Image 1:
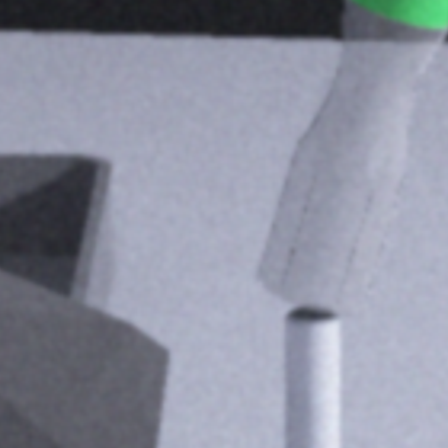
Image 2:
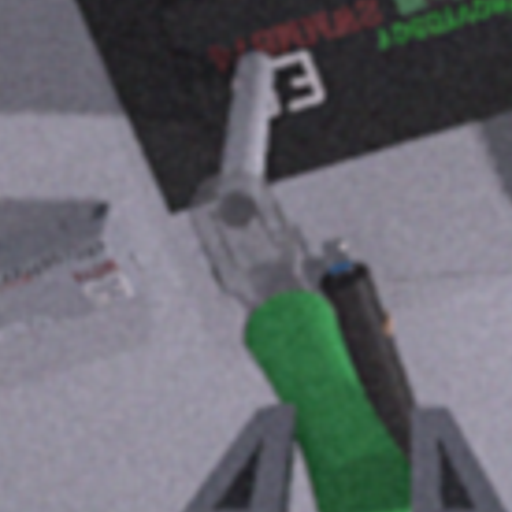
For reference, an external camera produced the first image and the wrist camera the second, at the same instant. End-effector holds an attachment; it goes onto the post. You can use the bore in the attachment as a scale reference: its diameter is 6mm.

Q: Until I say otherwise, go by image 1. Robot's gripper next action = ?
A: Swing the attachment's tail end 16° to the left, pivoting on its leading end. Move the attachment 1.7 mm nearer to the camera. Then push it straight on.
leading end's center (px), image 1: [310, 292]
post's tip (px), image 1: [312, 313]
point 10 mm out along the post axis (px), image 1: [312, 219]
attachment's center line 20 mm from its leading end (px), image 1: [366, 112]
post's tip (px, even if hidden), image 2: [236, 212]
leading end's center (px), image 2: [232, 207]
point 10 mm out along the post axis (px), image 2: [231, 251]
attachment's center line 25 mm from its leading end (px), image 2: [277, 303]
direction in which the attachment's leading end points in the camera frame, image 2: [-0.31, -0.36, 0.88]
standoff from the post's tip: 1.7 mm
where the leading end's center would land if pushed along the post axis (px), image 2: [233, 201]
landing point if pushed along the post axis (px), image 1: [310, 308]
